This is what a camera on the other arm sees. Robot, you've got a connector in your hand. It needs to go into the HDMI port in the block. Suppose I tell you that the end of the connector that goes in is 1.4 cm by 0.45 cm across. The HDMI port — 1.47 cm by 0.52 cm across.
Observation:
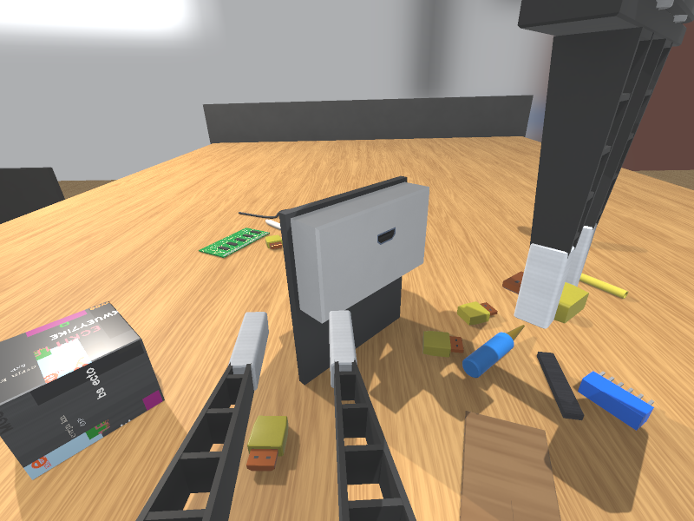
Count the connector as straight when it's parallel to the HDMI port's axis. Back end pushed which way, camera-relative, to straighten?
Away from the camera.
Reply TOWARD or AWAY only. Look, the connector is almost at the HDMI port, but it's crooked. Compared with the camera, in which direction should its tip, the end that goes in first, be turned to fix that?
TOWARD
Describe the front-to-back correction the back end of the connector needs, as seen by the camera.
Leaning away from the camera
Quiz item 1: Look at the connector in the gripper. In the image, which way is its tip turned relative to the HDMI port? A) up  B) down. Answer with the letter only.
A
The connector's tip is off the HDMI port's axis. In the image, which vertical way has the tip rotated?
Up
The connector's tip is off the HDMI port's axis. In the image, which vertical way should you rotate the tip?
Down
